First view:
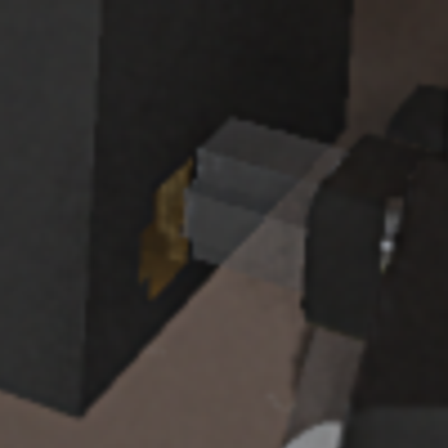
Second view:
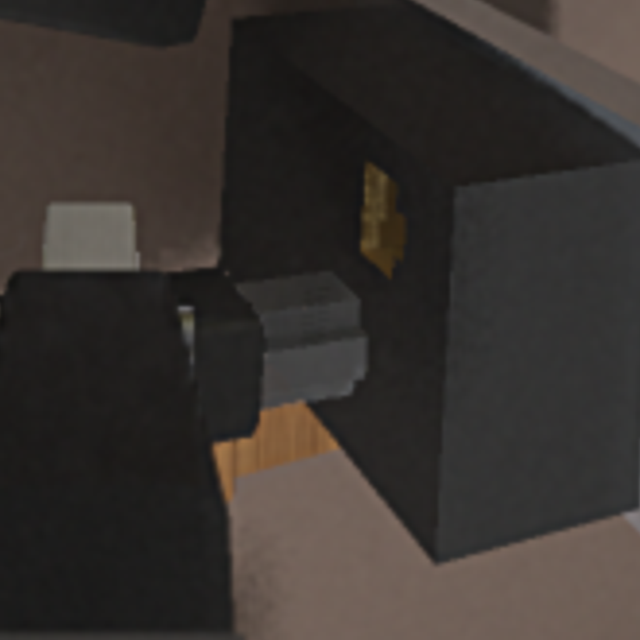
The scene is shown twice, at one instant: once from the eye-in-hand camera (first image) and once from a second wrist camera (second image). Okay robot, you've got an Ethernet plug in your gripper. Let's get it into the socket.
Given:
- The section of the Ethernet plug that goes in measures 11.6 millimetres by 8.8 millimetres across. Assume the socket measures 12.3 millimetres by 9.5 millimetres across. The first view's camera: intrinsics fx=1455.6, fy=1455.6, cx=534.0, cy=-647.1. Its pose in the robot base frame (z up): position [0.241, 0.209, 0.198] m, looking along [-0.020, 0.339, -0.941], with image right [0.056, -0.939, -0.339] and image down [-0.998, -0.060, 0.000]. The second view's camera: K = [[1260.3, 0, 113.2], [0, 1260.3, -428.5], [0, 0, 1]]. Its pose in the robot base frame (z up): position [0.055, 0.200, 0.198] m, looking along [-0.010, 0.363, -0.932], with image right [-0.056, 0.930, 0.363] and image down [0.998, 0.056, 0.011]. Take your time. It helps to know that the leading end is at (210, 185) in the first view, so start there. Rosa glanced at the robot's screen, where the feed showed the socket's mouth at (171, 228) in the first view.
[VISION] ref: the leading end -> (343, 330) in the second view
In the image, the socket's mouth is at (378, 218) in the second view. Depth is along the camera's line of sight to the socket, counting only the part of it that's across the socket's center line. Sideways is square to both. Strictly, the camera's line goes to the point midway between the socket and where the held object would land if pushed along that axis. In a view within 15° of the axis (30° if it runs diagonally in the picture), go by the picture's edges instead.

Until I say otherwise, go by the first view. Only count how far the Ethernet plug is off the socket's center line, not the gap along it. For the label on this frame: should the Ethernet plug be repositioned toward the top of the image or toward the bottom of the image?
Bottom

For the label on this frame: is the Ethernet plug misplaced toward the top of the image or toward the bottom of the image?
Top

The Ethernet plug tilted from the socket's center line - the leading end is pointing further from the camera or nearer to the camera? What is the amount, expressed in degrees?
Nearer, 1 degree

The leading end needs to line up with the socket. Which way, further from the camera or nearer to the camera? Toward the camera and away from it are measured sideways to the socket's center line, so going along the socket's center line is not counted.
Further

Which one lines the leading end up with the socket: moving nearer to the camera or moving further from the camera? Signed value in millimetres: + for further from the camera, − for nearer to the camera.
10.5
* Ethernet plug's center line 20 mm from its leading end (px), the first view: (378, 236)
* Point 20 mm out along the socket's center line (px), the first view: (328, 277)
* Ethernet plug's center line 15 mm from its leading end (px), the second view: (236, 347)
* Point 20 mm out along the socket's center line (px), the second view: (243, 239)
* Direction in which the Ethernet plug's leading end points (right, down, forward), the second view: [0.93, 0.07, 0.35]
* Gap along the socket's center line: 8.1 mm
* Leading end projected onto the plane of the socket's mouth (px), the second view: (399, 320)
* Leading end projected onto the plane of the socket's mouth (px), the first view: (146, 166)

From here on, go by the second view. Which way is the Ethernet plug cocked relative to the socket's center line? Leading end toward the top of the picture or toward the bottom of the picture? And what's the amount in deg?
Down, 1 degree
